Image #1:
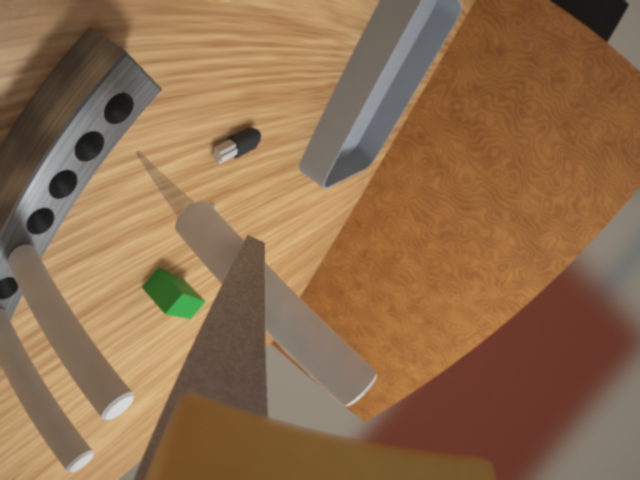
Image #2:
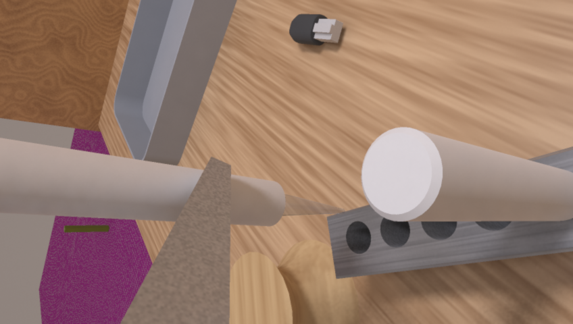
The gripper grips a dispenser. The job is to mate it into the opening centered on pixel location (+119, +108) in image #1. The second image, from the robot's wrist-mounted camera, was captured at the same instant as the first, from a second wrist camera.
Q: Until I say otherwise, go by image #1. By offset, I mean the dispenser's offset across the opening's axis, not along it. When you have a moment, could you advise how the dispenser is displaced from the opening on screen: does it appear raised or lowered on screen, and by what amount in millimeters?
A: Lowered, 6.7 mm

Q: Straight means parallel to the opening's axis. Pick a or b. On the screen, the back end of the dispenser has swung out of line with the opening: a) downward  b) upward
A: a

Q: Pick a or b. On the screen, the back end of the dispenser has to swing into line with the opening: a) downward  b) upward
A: b

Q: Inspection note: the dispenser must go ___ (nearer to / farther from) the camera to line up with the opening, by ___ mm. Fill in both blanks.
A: Nearer to, 9.7 mm

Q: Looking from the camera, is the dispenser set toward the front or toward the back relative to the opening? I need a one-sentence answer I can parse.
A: It is set toward the back.

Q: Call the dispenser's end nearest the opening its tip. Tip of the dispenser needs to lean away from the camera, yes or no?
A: Yes

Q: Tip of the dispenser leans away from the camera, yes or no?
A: No

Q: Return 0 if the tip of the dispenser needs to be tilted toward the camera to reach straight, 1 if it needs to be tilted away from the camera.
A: 1
